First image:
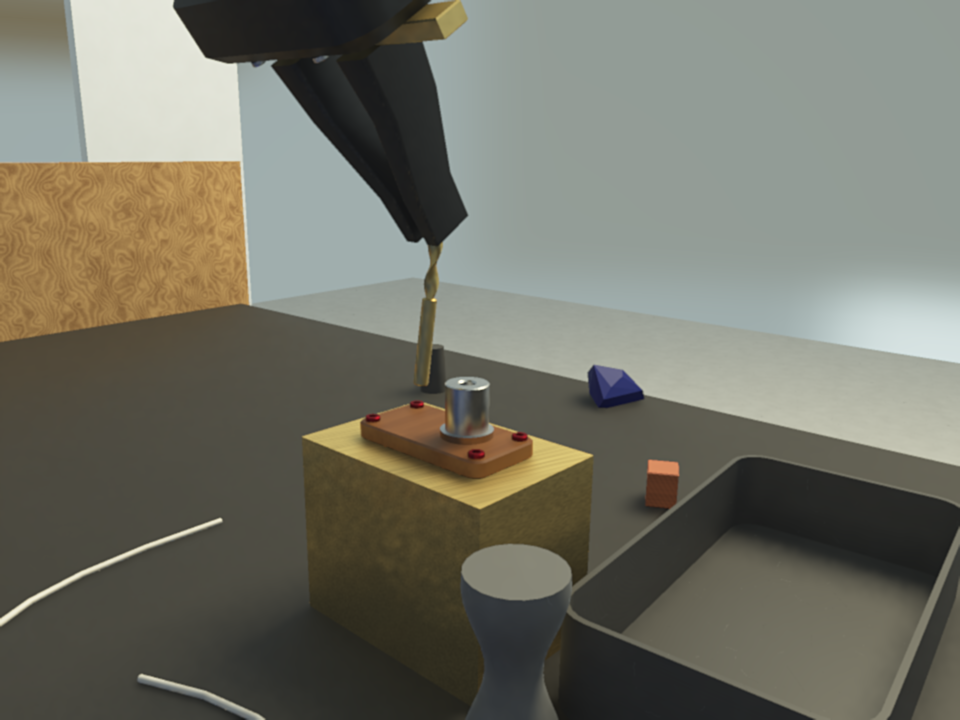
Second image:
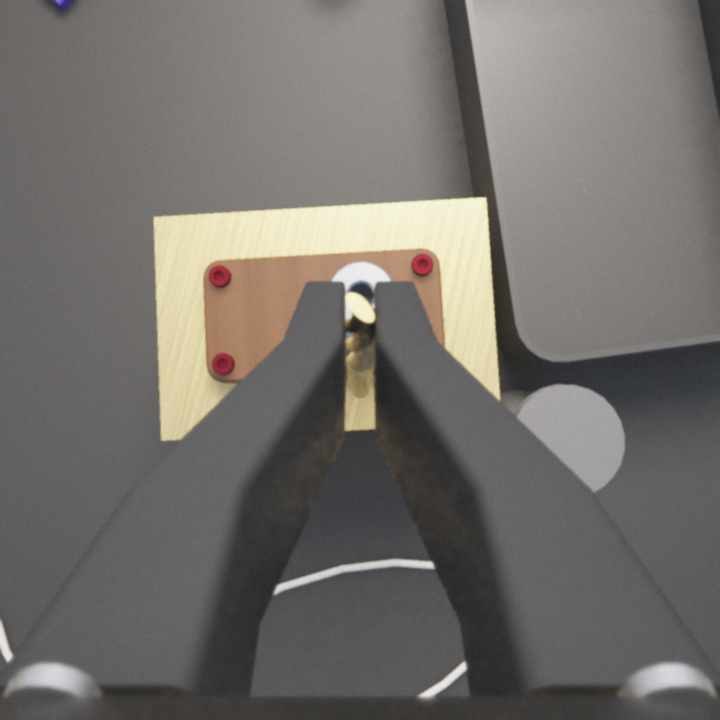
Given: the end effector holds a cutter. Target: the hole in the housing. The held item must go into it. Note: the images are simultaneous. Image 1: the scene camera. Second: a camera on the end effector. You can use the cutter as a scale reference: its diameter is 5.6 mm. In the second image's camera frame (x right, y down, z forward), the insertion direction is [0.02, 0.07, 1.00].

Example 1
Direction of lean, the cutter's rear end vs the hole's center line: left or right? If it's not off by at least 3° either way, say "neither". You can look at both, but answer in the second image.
neither

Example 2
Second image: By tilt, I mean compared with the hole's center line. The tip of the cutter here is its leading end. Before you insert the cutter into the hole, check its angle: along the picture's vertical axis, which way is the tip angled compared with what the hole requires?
Down

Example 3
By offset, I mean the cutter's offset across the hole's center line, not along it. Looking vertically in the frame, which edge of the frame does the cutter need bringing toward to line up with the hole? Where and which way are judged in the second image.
The top edge
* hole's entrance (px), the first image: [467, 382]
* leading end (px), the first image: [420, 384]
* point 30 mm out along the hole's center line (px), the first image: [467, 309]
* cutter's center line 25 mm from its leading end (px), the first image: [427, 319]
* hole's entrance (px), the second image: [361, 295]
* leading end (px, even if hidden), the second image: [360, 387]
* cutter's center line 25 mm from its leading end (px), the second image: [360, 369]
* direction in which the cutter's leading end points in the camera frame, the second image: [0.00, 0.20, 0.98]
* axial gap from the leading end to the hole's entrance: 4 mm
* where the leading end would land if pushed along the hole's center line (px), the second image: [360, 388]
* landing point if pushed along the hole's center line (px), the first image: [420, 395]
